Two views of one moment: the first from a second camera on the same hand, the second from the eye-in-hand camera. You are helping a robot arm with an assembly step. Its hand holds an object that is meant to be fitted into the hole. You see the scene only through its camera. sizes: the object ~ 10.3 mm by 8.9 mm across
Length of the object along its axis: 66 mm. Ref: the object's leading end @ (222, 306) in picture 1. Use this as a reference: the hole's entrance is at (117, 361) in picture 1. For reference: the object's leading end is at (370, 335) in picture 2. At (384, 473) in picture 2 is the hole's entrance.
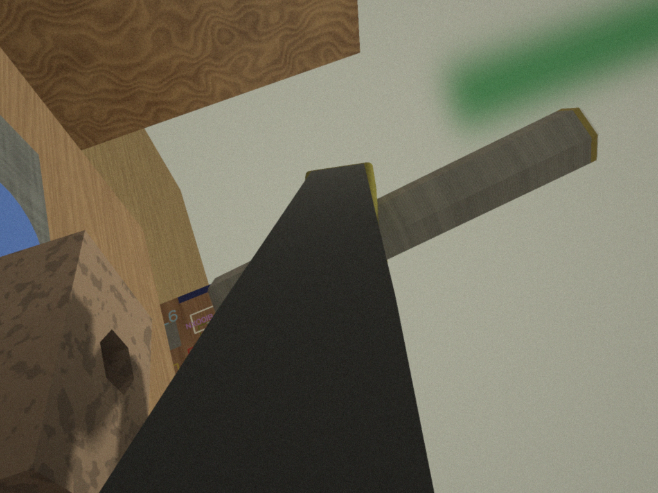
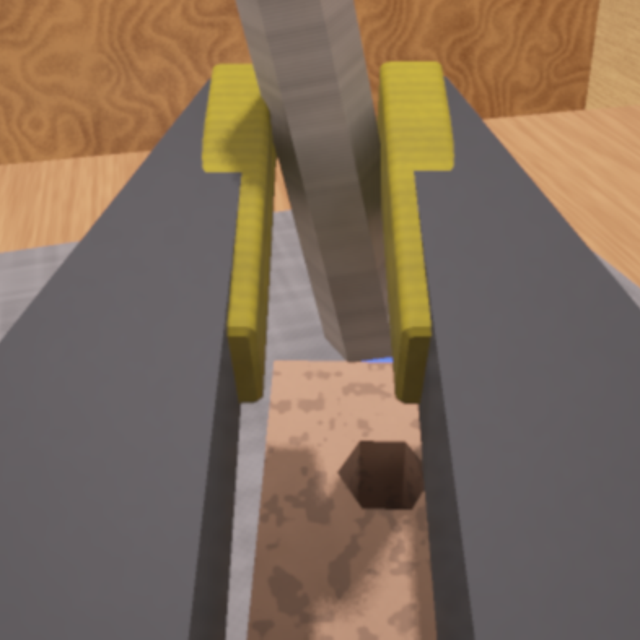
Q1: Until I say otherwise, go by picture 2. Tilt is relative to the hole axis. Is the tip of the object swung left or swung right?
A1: It's swung right.
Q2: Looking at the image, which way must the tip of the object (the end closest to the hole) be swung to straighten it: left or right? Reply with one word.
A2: left
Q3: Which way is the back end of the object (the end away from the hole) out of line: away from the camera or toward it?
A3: Toward it
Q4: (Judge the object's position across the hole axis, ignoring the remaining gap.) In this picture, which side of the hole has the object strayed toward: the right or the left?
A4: It has strayed toward the left.
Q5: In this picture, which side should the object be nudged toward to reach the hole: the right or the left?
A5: It should be nudged toward the right.
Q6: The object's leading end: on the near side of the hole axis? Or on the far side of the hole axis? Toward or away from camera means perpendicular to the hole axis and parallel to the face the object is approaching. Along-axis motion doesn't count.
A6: Far side
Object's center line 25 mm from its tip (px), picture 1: (352, 243)
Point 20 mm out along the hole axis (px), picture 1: (231, 323)
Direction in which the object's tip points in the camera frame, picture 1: [-0.90, 0.43, 0.09]
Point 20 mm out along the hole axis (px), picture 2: (390, 348)
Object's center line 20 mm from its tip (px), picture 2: (336, 187)
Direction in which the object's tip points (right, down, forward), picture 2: [0.22, 0.86, 0.47]
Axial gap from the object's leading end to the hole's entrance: 0.0194 m
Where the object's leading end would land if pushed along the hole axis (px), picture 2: (366, 455)
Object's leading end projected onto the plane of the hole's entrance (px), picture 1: (113, 342)
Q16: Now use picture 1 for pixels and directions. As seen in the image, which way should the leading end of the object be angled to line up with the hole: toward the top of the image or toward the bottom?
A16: top
